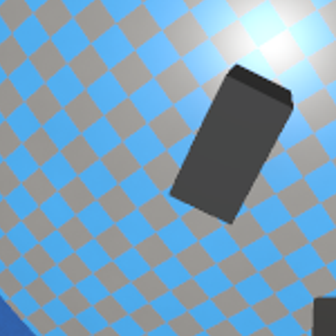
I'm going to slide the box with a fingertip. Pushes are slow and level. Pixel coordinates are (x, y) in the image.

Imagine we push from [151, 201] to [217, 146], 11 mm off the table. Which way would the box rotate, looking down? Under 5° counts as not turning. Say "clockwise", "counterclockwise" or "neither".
neither
